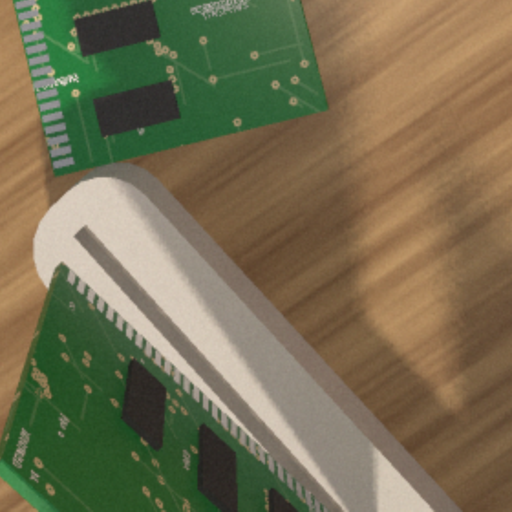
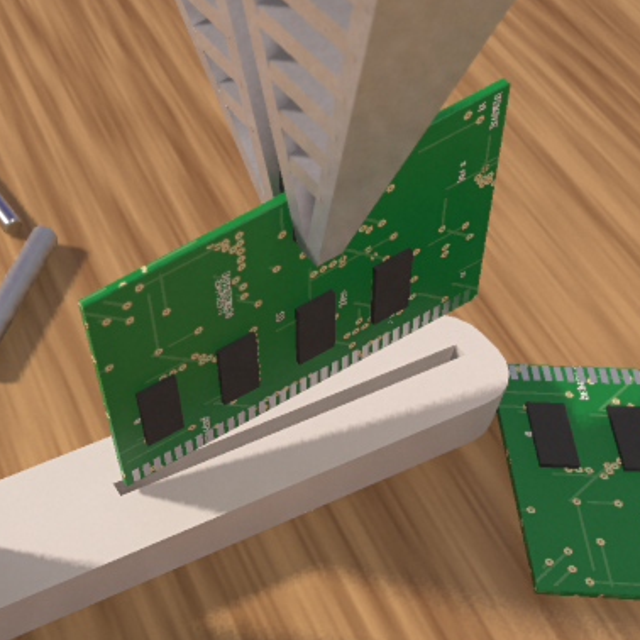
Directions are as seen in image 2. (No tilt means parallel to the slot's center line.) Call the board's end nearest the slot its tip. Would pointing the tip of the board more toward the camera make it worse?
No
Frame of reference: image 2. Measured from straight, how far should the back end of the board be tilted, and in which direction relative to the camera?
7°, away from the camera
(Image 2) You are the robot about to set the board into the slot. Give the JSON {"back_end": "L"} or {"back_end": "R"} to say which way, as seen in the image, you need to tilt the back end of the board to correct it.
{"back_end": "R"}
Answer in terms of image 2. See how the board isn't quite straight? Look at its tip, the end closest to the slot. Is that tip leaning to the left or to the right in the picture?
Right
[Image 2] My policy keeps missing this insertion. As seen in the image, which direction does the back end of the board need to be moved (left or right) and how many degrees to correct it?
Right, 8 degrees
